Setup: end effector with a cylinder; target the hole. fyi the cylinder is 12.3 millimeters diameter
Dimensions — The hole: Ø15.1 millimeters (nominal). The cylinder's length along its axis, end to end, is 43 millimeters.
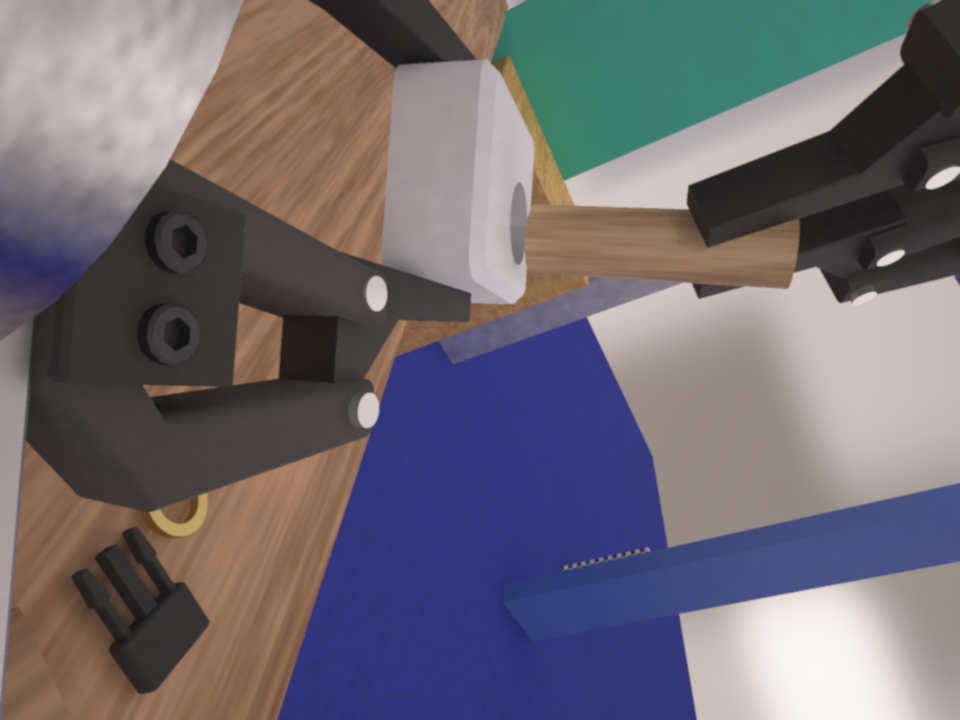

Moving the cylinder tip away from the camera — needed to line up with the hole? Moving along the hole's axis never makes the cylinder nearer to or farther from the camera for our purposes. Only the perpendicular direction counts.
Yes
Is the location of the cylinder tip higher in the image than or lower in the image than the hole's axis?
Lower
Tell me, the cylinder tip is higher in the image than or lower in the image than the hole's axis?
Lower
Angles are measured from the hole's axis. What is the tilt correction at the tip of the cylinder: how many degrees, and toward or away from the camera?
2° toward the camera
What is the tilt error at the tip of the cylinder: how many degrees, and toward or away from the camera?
2° away from the camera
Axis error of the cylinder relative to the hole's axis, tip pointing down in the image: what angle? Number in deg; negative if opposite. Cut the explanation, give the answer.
-2
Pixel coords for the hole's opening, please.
(519,223)
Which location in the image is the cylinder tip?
(532,239)
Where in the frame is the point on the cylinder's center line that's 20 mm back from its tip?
(645,244)
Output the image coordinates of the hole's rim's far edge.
(527,224)
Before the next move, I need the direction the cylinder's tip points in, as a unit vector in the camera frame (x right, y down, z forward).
[-0.96, -0.10, 0.28]
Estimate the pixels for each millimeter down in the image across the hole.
5.5
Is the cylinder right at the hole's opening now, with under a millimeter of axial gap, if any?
No
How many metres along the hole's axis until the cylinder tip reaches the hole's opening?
0.0030 m
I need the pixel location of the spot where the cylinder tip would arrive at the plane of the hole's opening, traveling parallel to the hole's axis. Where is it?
(516,238)
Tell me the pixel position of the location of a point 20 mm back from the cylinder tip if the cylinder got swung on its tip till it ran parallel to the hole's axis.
(646,240)
